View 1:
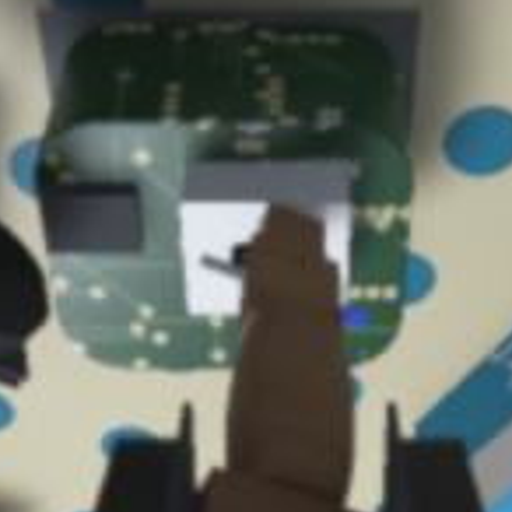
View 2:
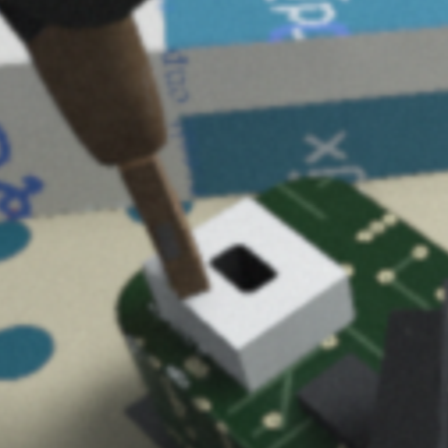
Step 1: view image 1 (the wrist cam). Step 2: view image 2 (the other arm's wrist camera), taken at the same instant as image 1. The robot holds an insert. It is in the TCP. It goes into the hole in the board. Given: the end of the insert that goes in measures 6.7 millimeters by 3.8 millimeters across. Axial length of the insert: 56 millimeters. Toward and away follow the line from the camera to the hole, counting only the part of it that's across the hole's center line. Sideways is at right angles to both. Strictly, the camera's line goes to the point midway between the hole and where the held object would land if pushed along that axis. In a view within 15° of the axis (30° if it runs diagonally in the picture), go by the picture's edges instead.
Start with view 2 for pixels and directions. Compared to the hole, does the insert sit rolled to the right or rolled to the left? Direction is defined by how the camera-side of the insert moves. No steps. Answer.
left
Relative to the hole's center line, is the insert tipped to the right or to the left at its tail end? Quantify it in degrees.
left, 3 deg
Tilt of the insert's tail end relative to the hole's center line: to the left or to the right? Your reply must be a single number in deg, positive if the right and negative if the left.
-3
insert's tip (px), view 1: (291, 225)
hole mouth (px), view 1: (266, 260)
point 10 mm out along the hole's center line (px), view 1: (264, 319)
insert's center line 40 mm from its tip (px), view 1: (289, 485)
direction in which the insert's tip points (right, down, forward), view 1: [0.00, -0.69, 0.73]
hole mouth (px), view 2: (243, 268)
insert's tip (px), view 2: (189, 275)
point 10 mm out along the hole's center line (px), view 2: (223, 200)
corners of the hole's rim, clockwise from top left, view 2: (205, 262), (239, 241), (280, 274), (247, 296)
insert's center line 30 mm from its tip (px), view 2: (87, 43)
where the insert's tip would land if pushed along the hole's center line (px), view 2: (191, 279)
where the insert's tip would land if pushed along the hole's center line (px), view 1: (291, 222)
